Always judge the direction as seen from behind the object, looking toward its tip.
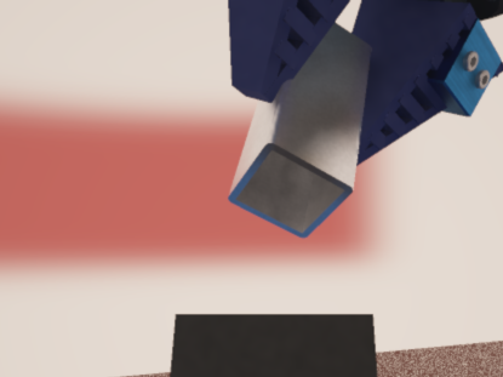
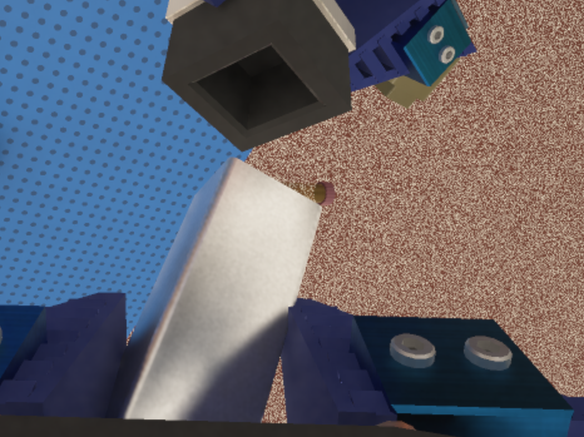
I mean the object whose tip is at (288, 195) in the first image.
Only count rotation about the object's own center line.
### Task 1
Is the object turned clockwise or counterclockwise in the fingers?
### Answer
Clockwise
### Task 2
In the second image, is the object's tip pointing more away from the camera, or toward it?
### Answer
Away
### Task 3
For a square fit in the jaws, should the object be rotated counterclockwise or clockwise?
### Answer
Counterclockwise
